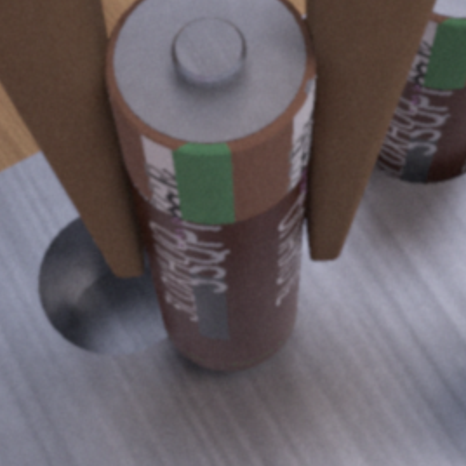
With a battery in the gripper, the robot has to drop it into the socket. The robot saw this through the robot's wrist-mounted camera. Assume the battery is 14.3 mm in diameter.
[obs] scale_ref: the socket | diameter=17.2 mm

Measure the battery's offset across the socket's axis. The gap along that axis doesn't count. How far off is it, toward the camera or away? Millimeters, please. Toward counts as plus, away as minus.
+6.6 mm

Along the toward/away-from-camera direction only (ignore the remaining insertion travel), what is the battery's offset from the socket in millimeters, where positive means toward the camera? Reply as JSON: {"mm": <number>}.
{"mm": 6.6}

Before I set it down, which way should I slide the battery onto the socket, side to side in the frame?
Left
